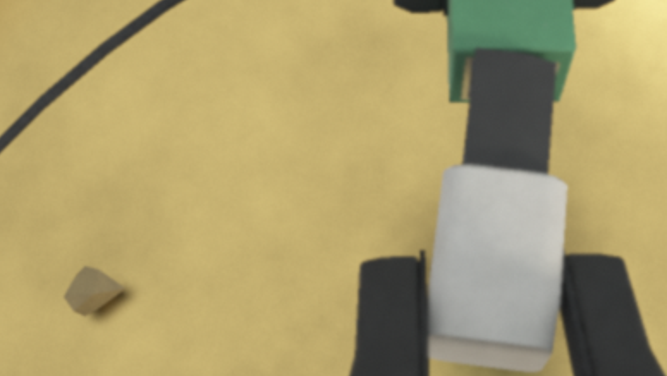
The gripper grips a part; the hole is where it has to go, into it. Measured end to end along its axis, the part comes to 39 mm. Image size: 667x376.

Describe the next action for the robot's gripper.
Tilt the part's rear end 8° to the right, pivoting on its tip. Move the part 0.5 mm to the left and 5.0 mm away from the viewer. Then push it straight in.
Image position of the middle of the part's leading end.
(513, 70)
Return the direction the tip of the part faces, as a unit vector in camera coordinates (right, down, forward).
[0.12, -0.87, 0.48]
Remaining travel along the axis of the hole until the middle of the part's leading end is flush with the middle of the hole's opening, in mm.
1.0 mm
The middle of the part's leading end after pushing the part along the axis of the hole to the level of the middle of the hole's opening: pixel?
(512, 64)
